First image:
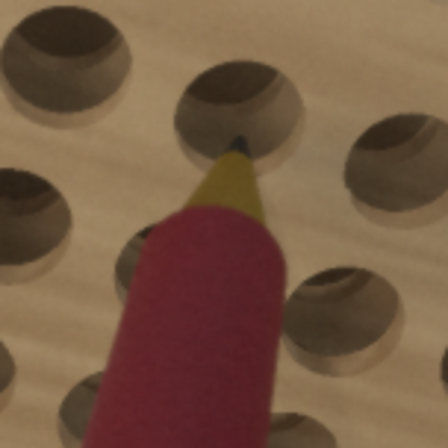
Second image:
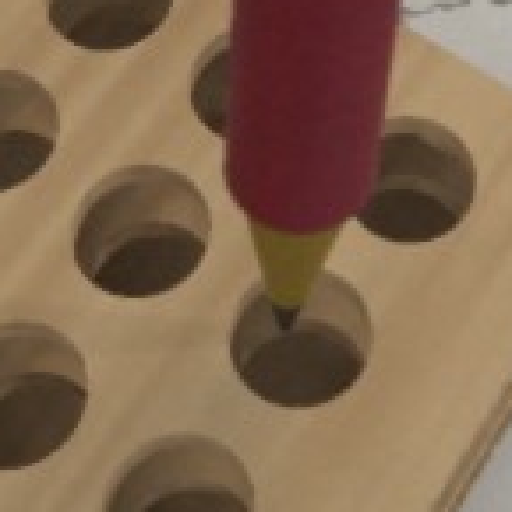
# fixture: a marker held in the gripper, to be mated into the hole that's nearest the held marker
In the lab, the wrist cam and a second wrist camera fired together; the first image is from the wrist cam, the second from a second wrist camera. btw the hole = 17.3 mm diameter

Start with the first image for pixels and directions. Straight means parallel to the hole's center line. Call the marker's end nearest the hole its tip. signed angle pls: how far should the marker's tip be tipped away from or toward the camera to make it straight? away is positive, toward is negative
-2.8°

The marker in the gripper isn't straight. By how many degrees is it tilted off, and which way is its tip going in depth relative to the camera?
2.8°, tip away from the camera

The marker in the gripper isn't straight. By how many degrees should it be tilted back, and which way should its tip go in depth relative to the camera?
2.8°, tip toward the camera

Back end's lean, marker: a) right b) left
b

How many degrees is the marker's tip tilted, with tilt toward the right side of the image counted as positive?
10.2°

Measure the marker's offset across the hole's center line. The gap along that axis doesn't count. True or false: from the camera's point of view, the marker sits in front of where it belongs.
False

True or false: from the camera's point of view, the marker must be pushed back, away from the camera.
False
